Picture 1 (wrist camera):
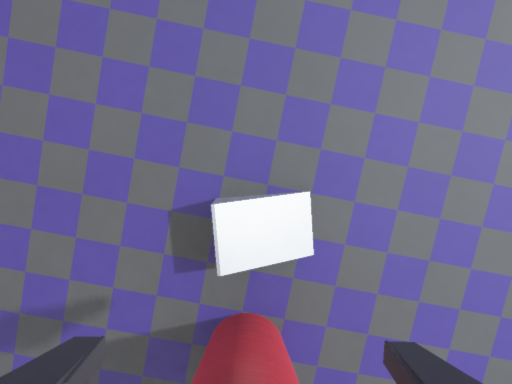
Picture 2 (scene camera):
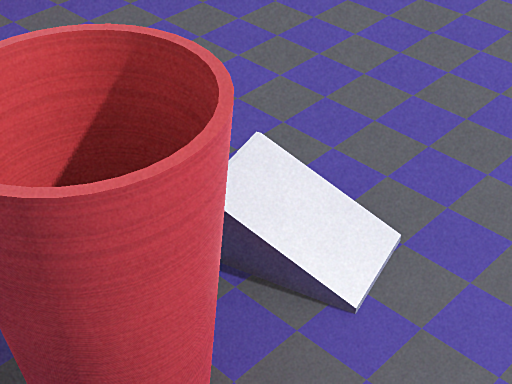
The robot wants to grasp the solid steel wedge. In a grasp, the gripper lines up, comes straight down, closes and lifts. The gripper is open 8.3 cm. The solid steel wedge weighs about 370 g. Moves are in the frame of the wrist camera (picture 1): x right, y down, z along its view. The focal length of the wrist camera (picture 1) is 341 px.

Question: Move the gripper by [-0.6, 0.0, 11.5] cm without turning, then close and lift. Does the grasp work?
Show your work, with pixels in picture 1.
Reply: Open fingertips: [177, 264] and [307, 267]
Their height above the table: 1.7 cm
Way in: clear.
The fingers overlap it by 1.3 cm from their tips.
They meet a corner or a slope.
That's too steep for friction to hold.
Answer: No.
